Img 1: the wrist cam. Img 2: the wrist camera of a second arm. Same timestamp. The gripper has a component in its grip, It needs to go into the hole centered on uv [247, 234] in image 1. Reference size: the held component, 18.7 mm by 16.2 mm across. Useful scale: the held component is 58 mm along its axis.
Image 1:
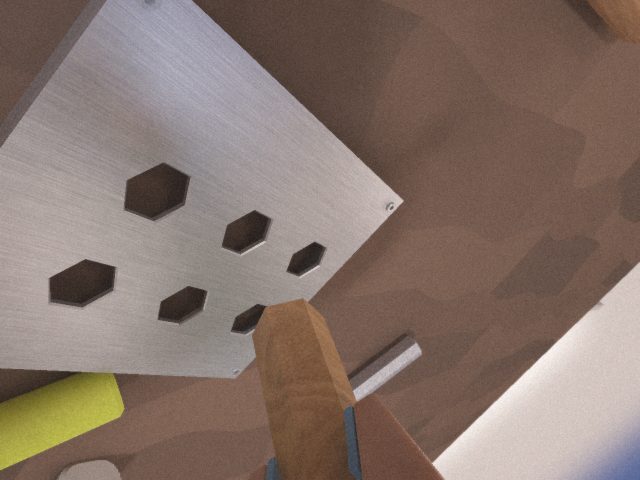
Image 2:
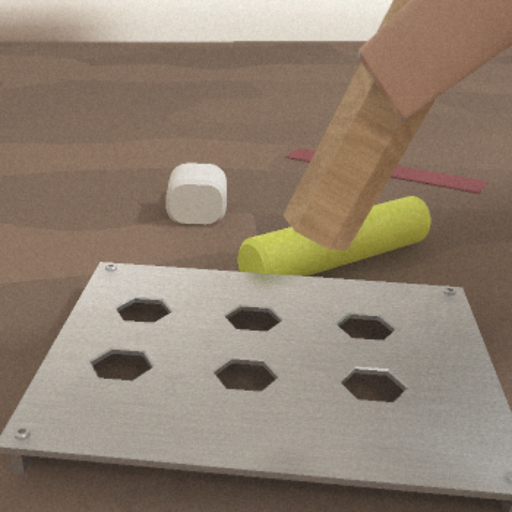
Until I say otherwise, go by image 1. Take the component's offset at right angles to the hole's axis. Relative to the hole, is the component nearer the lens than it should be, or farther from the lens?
Nearer
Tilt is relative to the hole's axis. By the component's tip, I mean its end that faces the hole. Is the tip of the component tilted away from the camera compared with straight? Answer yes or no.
yes
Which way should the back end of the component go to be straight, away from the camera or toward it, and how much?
Away from the camera, 19 degrees.
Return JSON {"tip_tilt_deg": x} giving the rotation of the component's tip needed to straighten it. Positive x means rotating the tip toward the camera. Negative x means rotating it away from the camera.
{"tip_tilt_deg": 19}
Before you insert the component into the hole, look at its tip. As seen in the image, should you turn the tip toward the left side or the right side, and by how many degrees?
The left side, 12 degrees
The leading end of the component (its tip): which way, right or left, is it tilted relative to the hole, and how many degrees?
Right, 12°
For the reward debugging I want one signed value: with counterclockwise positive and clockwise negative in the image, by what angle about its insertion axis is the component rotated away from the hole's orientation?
-9°
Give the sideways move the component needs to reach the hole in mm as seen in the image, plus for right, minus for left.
+5.7 mm
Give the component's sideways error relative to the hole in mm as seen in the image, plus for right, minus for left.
-5.7 mm
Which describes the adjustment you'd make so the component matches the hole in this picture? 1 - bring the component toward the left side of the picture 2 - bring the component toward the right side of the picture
2
